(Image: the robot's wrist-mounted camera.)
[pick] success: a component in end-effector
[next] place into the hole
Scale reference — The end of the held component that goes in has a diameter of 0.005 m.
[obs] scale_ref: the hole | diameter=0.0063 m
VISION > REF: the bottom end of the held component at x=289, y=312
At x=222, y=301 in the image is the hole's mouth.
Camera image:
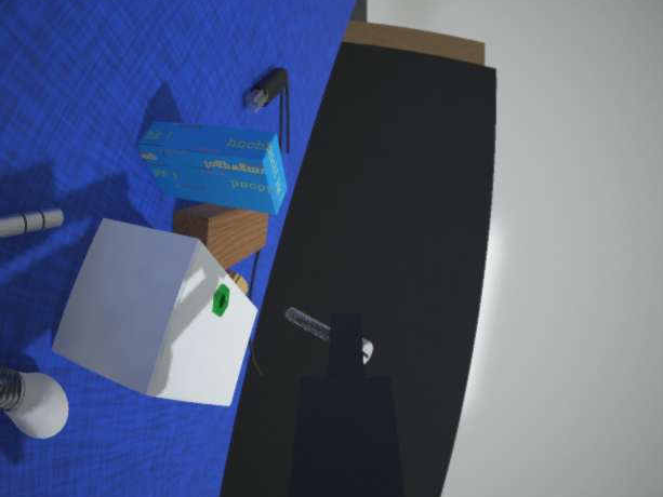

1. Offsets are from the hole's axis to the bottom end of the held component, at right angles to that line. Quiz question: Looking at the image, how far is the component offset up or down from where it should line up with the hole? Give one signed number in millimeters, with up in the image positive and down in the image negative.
+1.8 mm
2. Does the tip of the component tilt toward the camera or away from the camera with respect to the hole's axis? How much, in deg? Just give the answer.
26.4 degrees away
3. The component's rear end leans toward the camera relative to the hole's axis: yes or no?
yes
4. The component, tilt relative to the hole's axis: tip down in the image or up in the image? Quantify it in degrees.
13.6 degrees up
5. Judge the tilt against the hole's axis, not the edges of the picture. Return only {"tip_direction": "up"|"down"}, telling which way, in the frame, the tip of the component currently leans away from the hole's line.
{"tip_direction": "up"}
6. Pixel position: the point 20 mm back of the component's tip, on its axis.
x=327, y=334
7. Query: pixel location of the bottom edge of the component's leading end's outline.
x=287, y=318
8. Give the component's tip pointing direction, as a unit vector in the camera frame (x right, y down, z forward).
[-0.77, -0.30, 0.56]
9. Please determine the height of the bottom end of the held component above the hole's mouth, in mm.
29.1
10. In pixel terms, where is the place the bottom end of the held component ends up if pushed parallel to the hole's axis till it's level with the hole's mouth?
x=223, y=296
